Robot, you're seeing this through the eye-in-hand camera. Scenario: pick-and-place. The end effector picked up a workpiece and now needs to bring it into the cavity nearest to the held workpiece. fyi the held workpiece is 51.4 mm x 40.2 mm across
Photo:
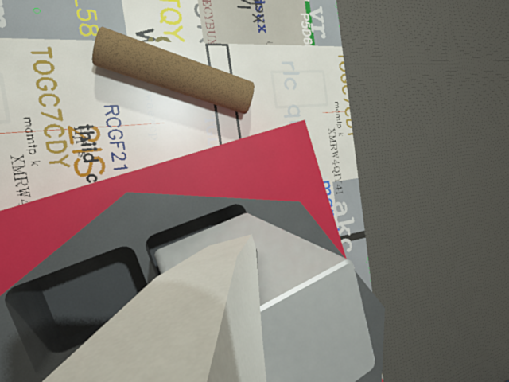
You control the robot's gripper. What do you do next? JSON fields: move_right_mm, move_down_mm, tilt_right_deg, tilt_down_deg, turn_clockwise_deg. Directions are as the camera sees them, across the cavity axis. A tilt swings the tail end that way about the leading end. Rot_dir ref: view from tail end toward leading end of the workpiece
{"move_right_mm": -0.6, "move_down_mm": -1.2, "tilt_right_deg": -4, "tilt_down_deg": -7, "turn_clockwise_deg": 1}

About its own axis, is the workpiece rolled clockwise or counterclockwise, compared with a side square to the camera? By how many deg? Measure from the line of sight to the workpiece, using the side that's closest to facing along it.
Clockwise, 19.9°

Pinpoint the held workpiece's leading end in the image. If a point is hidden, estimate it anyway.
[215, 265]

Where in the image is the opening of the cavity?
[208, 257]

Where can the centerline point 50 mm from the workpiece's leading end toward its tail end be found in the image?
[255, 310]

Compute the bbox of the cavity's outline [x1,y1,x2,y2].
[142, 200, 267, 319]

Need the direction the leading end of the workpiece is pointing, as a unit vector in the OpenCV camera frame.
[-0.40, -0.11, 0.91]

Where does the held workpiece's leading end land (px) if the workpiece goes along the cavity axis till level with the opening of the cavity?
[209, 259]
